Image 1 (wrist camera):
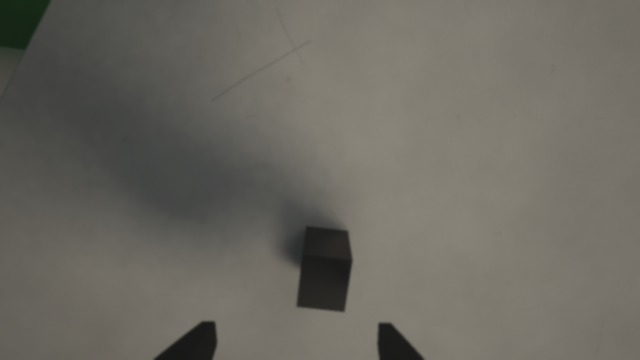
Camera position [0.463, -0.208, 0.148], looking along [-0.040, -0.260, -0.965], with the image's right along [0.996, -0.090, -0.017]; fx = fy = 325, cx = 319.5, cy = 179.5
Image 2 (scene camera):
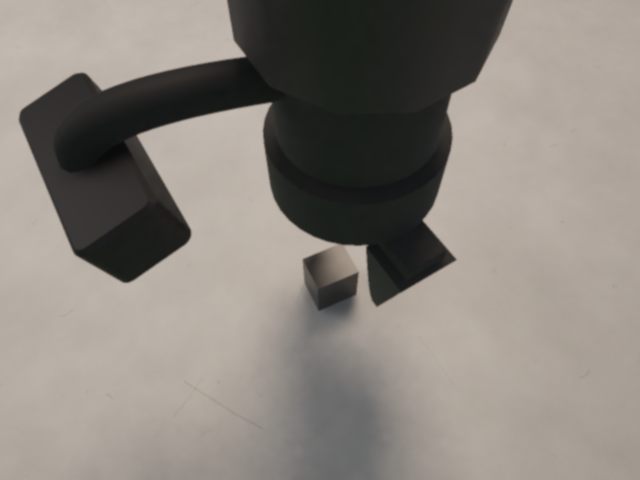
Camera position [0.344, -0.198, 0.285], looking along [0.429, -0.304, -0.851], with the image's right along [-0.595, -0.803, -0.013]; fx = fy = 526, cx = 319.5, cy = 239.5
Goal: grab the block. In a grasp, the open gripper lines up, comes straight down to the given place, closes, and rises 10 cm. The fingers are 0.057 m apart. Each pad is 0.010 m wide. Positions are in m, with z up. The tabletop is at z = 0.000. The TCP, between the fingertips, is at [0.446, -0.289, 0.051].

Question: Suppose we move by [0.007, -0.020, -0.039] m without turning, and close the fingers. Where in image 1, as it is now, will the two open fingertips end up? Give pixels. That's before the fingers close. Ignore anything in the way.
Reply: [262, 309] and [380, 310]

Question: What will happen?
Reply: The fingers miss it, and close on air.

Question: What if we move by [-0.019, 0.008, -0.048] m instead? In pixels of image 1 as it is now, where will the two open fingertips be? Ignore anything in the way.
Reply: [207, 251] and [323, 252]

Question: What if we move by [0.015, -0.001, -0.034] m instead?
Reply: [273, 278] and [399, 279]
